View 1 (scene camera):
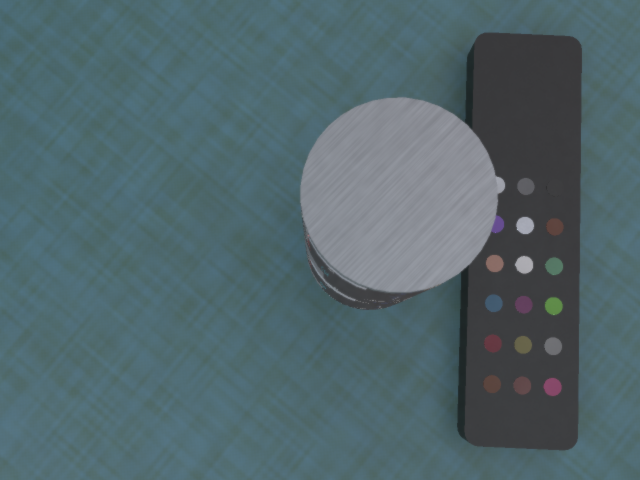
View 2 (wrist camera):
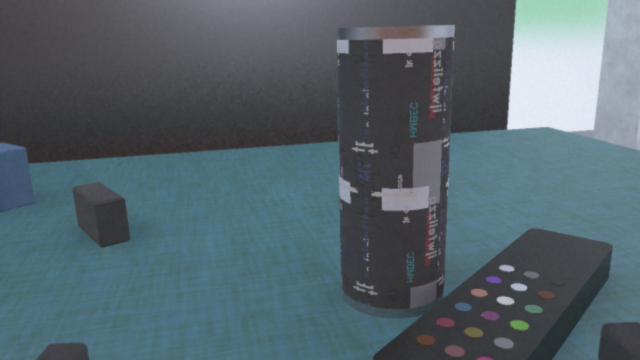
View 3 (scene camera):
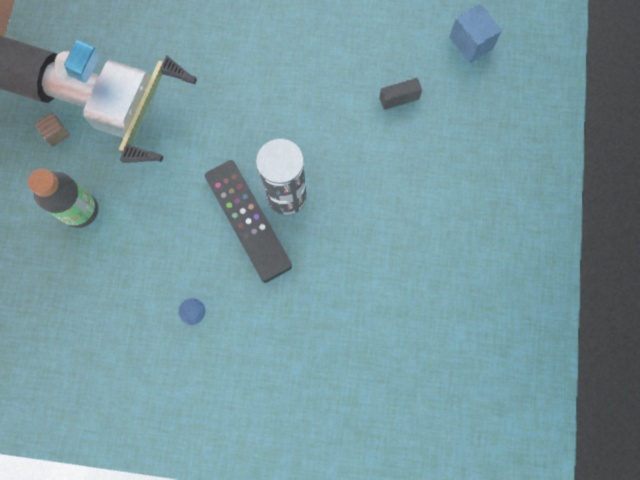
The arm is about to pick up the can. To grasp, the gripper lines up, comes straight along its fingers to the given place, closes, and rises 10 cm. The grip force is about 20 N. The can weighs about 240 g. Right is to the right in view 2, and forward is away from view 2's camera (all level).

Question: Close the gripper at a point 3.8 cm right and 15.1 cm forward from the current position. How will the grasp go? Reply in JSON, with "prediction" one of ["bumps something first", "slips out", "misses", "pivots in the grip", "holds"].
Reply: {"prediction": "holds"}
